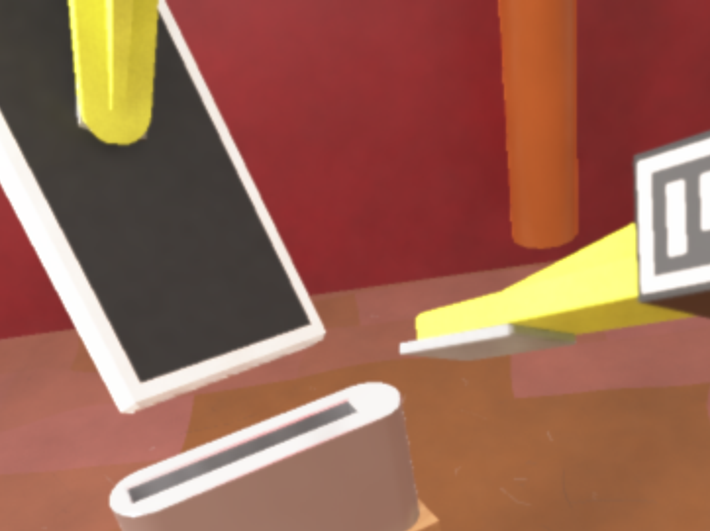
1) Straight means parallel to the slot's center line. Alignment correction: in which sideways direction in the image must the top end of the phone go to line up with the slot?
Right

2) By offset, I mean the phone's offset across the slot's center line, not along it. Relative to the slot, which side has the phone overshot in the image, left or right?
Right

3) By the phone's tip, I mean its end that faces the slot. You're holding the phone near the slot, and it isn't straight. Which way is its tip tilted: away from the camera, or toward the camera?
toward

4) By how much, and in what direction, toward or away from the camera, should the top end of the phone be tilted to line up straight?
33° toward the camera

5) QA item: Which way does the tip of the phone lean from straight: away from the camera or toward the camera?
The tip leans 33° toward the camera.
